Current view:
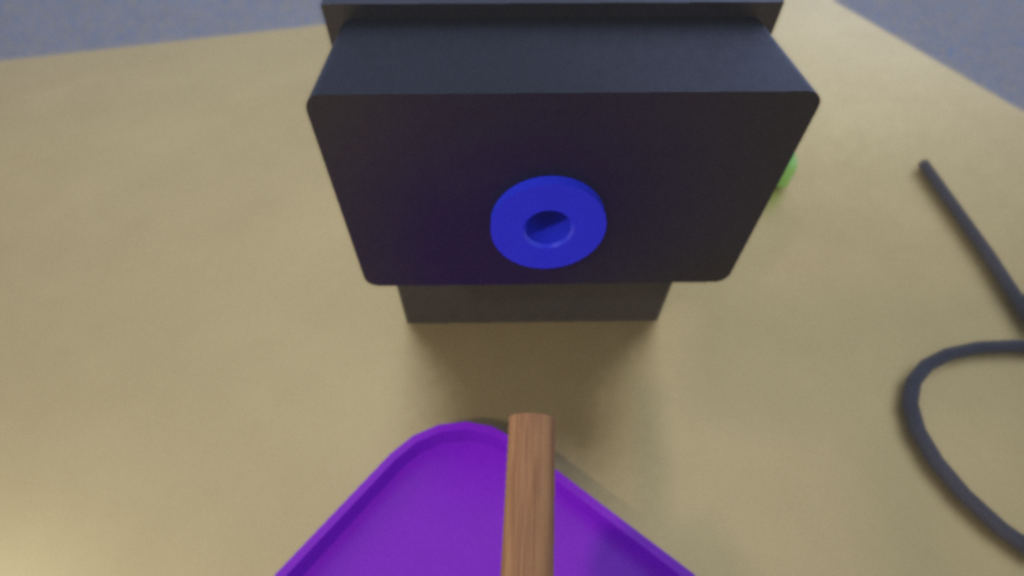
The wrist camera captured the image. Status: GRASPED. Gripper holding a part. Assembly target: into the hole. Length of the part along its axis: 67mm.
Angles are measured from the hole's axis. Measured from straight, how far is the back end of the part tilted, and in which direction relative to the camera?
10°, away from the camera
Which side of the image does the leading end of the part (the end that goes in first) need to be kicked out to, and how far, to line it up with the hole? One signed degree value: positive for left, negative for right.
5°
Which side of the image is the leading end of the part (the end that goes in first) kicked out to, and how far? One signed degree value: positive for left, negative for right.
-5°
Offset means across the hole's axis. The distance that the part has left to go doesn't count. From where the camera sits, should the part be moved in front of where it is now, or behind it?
in front
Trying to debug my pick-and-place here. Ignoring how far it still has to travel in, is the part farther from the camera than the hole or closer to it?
Farther
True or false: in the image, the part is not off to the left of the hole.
False
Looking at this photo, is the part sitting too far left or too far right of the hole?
It's sitting too far left.
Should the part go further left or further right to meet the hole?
right
